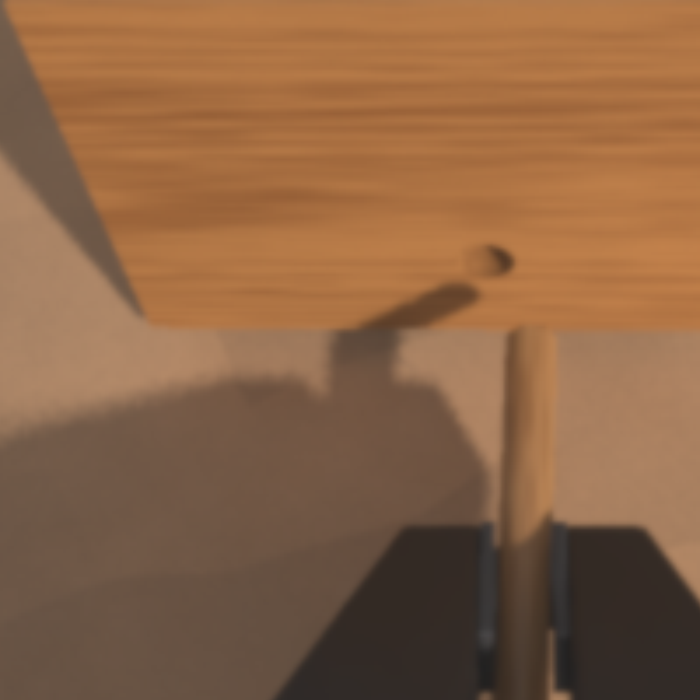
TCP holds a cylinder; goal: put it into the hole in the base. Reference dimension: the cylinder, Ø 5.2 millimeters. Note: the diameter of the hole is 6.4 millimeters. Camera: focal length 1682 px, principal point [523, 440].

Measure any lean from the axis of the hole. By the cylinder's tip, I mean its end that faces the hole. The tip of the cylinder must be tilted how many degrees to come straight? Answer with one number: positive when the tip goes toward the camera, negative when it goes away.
+3°

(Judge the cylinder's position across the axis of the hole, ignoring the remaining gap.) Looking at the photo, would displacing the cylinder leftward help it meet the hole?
Yes

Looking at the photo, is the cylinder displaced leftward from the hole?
No

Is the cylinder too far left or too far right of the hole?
right

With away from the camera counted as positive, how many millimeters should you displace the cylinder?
1.3 mm

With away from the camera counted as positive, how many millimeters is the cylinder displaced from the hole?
-1.3 mm

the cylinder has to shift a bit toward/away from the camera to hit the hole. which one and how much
away, 1.3 mm
